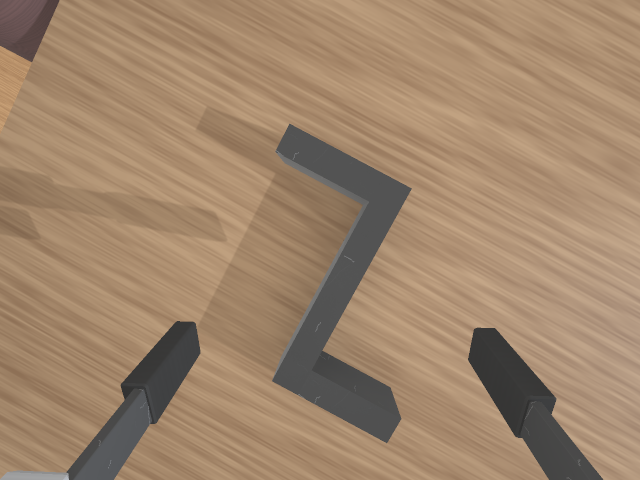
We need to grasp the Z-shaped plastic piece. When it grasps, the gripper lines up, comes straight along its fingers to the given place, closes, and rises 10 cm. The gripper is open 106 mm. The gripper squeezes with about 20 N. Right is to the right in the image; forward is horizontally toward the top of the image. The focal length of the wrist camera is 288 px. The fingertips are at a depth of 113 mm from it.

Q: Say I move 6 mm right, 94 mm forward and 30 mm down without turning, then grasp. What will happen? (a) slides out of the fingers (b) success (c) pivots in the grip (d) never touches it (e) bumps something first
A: d
